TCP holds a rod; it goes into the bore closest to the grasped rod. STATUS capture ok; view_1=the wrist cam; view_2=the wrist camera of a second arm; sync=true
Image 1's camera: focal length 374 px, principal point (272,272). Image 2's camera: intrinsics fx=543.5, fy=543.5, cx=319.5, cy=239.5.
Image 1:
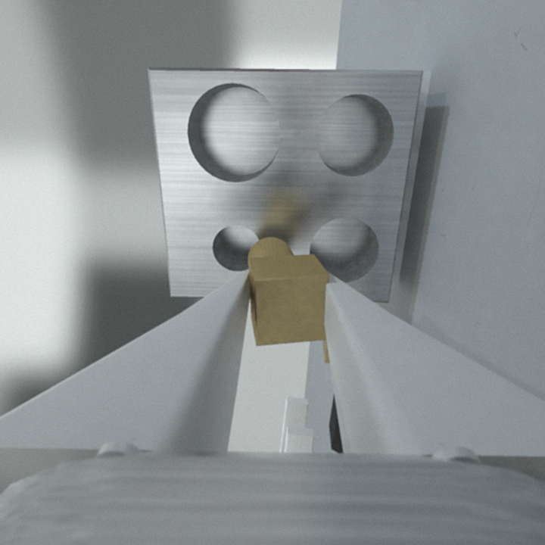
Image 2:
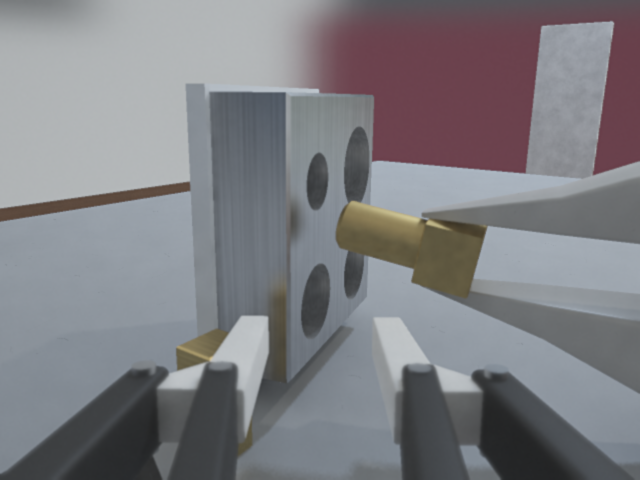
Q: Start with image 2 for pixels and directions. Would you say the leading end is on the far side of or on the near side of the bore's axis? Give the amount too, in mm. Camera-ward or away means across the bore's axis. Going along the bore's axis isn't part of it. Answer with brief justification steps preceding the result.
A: Image 2: leading end at (342,223), bore at (317,181)
Image 1: leading end at (269,257), bore at (236,248)
Let g be the gap along the axis, d the offset away from image 2's camera, and s the offset downward in image 2
s ≈ 15.7 mm
In image 2 it looks 11.0 mm out along the axis: 0.93 g + 0.37 d - 0.01 s = 11.0
In image 1 it looks -1.6 mm out along the axis: 0.35 g - 0.93 d - 0.14 s = -1.6
Solving: g = 10.7 mm, d = 3.4 mm
=> far side, 3.4 mm
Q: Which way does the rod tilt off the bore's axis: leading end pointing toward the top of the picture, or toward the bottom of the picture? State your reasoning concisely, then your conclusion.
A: Leading end at (342,223)
50 mm back along its center line: (467,257)
If it were straight, that would be at (470,236)
The difference has a component of 21.3 px toward the bottom of the picture
At about 2.69 px/mm, that's 21.3 / 2.69 = 7.9 mm
Its back end leans asin(7.9 / 50) = 9° that way, so its leading end points toward the top of the picture
=> up
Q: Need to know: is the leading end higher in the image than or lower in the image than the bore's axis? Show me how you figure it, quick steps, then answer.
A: Leading end at (342,223), bore at (317,181)
Gap along the axis ≈ 10.8 mm
Pushed straight in, it lands at (317,221)
Its miss has a component of 38.9 px toward the bottom of the picture
Scale that way ≈ 2.48 px/mm
Offset = 38.9 / 2.48 = 15.7 mm
=> lower
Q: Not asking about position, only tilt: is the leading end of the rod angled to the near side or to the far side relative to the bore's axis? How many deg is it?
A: near side, 4°
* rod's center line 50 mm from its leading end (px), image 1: (289,305)
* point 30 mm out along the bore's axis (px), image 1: (227,273)
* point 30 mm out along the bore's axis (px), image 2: (390,187)
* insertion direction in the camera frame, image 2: [-0.93, -0.11, 0.36]
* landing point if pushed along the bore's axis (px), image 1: (270,249)
